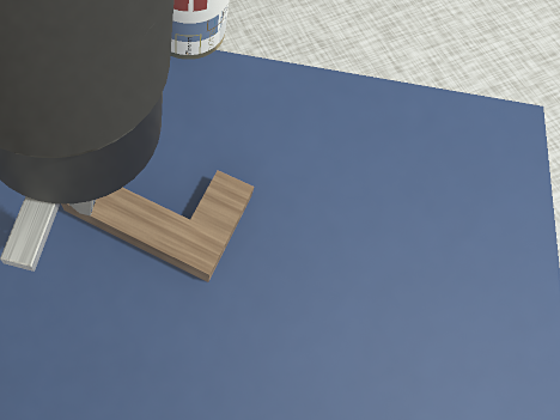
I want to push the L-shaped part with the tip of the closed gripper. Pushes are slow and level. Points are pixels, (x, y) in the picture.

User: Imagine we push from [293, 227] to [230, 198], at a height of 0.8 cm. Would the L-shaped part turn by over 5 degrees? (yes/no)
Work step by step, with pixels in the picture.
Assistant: In the picture, it goes mostly left.
The center of mass is at [164, 219].
The push's line passes above the center of mass.
Pushing left, above the center of mass, turns it counterclockwise.
Answer: yes
